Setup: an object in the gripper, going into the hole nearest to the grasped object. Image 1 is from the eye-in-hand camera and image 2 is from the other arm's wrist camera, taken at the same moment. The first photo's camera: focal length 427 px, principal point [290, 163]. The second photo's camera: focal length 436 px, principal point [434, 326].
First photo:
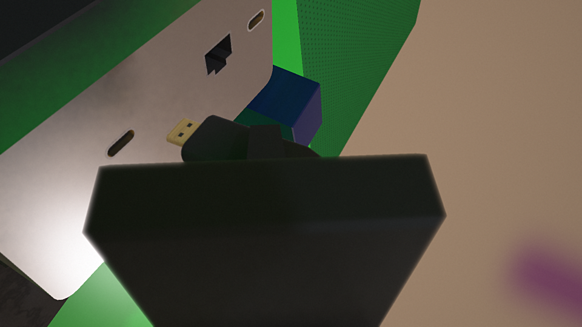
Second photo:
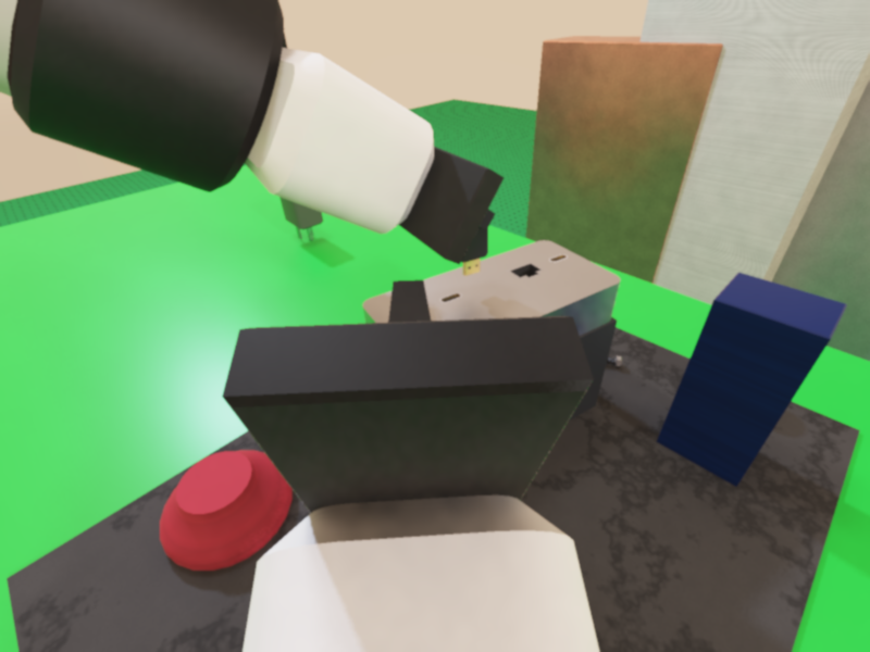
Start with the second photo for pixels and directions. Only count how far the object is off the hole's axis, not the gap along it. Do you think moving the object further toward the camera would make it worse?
No
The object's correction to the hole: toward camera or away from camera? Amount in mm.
Toward camera, 6 mm.
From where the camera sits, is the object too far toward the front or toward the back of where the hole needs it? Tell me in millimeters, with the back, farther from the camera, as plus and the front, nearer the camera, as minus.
+6 mm
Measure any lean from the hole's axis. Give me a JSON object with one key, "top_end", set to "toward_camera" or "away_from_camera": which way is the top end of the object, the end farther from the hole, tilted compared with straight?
{"top_end": "away_from_camera"}
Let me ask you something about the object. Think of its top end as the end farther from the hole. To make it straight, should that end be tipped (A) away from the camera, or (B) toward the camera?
B
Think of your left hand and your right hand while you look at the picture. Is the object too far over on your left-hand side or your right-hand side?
It's too far over on the right-hand side.
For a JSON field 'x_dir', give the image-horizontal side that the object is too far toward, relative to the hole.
right
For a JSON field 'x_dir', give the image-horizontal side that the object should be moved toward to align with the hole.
left
